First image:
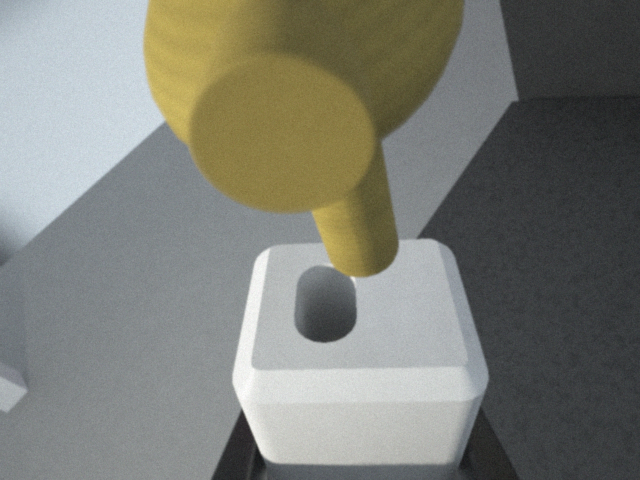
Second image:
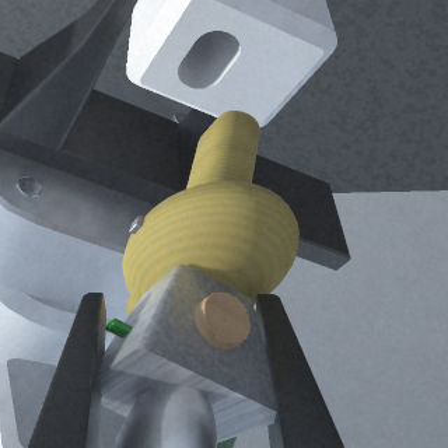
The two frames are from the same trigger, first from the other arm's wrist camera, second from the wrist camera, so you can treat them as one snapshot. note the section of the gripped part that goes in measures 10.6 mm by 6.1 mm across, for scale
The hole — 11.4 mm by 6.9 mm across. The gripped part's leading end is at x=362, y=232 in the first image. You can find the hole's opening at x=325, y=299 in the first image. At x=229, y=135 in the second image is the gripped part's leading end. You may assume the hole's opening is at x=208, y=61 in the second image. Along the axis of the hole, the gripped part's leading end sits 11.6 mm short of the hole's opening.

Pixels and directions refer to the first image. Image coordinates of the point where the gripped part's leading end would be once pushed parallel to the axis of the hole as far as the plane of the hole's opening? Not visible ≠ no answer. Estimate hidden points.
x=363, y=313
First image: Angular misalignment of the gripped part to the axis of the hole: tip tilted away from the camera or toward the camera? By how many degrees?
away, 6°
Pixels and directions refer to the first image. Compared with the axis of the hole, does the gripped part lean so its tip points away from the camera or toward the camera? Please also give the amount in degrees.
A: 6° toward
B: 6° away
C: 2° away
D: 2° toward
B
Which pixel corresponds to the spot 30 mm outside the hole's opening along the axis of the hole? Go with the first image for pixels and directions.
x=294, y=2
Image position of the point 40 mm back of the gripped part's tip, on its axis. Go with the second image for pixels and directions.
x=164, y=439
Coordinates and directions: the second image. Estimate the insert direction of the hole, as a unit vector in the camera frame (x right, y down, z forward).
[0.09, -0.68, 0.73]
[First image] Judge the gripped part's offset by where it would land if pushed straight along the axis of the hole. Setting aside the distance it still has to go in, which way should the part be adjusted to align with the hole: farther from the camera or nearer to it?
Farther
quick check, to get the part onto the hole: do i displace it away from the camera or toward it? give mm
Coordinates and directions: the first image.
away from the camera, 2.2 mm
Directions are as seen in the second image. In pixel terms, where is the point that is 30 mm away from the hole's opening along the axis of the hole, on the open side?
x=216, y=227
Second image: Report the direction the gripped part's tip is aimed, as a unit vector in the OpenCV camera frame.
[0.28, -0.68, 0.68]
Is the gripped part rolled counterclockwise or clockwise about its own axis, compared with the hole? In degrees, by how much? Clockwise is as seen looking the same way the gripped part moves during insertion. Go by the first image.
counterclockwise, 1°
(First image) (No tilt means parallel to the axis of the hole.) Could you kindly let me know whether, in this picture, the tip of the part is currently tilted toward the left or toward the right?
The tip is tilted toward the right.
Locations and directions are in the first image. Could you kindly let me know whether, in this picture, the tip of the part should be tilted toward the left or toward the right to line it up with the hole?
The tip should be tilted toward the left.
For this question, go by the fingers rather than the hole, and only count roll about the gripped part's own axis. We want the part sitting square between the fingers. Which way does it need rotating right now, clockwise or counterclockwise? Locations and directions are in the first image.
It needs rotating counterclockwise, by 28°.
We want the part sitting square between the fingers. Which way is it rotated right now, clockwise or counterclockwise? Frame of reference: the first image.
Right now it's rotated clockwise, by 28°.
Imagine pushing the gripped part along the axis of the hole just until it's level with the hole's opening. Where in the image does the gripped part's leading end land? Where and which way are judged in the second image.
x=224, y=80
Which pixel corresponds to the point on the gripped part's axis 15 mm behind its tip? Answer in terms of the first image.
x=321, y=78
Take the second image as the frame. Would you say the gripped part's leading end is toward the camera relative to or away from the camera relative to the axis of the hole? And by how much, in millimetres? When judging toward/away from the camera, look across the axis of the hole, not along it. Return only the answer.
away, 4.0 mm
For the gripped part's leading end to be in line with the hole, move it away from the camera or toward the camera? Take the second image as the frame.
toward
